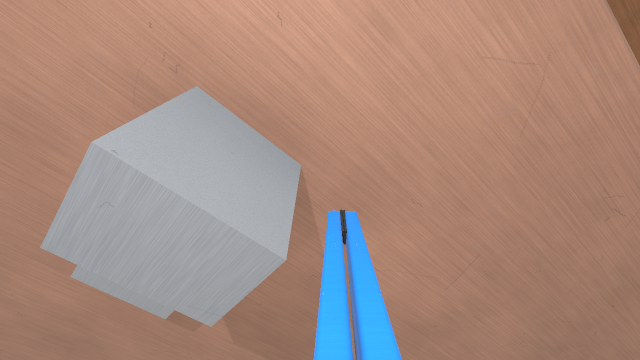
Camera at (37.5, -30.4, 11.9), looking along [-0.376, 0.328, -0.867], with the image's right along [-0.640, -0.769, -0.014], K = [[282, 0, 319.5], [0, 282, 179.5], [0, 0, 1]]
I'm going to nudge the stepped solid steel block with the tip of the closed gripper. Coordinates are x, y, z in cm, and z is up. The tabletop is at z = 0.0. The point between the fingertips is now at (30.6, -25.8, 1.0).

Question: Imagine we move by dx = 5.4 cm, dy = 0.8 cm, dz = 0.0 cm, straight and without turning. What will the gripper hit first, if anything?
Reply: The stepped solid steel block

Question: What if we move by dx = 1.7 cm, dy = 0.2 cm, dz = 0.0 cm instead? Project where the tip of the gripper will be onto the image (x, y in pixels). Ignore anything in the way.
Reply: (315, 194)

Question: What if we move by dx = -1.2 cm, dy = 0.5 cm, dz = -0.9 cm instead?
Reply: (346, 225)

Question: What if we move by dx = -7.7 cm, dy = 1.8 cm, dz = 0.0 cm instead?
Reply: (396, 310)

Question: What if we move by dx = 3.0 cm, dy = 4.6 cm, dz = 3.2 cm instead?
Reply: (208, 278)
